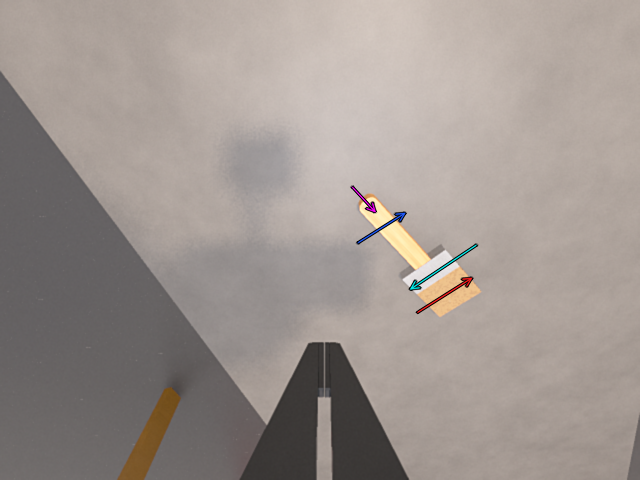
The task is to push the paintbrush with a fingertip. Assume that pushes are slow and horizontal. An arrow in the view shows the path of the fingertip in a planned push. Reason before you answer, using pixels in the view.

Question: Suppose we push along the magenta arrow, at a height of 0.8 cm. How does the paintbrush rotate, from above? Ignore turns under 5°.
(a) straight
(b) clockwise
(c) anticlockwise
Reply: Center of mass: [424, 265]
Path: [352, 187] to [374, 211]
The line of the push goes through the center of mass.
That leaves almost no lever to turn it.
Answer: a
